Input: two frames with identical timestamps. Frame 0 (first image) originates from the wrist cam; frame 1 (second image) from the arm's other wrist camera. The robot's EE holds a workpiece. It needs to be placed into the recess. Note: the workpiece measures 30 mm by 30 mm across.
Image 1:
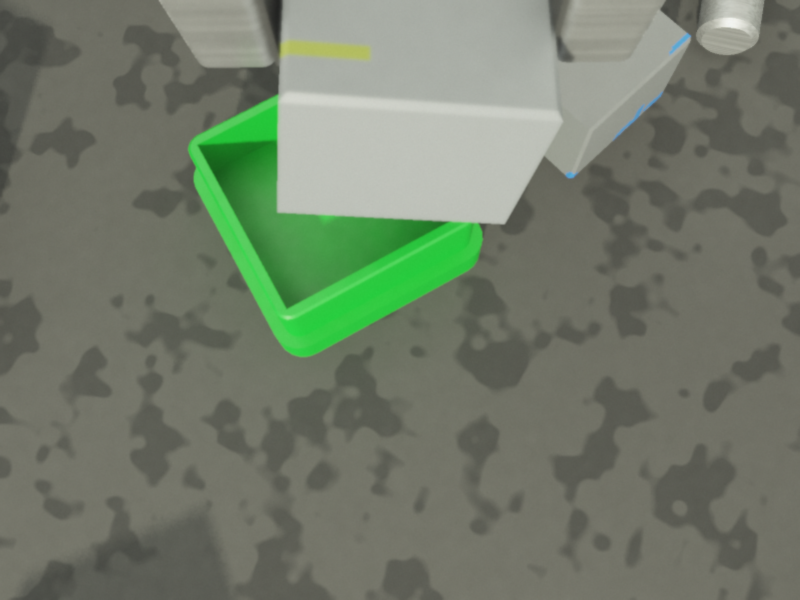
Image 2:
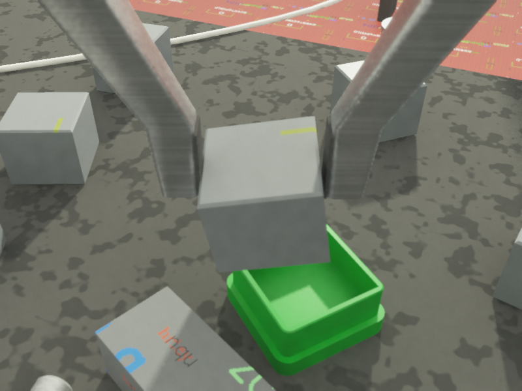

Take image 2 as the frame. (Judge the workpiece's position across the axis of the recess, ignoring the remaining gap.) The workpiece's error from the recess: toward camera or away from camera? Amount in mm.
Toward camera, 1.0 mm.
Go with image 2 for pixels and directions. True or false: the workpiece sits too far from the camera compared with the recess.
False
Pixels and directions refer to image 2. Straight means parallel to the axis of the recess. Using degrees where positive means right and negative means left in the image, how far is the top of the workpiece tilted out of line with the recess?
-8.5°
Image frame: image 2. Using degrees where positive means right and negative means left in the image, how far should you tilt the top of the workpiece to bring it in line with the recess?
8.5°
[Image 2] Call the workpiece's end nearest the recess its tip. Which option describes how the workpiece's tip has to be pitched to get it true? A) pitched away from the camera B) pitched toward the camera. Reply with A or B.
B
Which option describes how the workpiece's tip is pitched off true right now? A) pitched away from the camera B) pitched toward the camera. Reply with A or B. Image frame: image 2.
A
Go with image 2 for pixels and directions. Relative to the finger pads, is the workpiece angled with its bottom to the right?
yes
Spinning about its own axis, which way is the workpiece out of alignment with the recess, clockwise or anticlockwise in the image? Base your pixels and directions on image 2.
It's out clockwise.
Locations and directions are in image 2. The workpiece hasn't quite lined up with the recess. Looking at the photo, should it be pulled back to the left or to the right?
It should be pulled back to the right.
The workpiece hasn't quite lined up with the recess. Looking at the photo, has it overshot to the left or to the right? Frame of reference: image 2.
It has overshot to the left.
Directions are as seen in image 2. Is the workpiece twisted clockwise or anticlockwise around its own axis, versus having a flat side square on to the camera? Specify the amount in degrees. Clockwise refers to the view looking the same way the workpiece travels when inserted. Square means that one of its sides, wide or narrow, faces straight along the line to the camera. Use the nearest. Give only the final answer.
7.7° clockwise
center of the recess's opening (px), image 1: (329, 178)
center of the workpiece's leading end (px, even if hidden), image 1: (391, 122)
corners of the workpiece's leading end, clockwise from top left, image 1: (291, 29), (487, 44), (497, 220), (283, 209)
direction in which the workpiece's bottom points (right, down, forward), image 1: [-0.13, 0.35, 0.93]
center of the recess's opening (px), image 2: (305, 270)
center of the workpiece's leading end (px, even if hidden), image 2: (273, 226)
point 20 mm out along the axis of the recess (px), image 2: (310, 222)
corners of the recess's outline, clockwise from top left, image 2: (236, 255), (320, 222), (379, 286), (288, 328)
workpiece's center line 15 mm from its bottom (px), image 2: (265, 190)
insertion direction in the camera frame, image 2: [-0.01, 0.76, 0.65]
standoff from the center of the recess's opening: 18.5 mm
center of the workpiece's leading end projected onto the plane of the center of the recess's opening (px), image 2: (271, 270)
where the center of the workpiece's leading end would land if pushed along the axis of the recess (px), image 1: (395, 176)
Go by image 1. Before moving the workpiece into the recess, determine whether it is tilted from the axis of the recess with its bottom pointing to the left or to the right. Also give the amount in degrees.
9.6° left
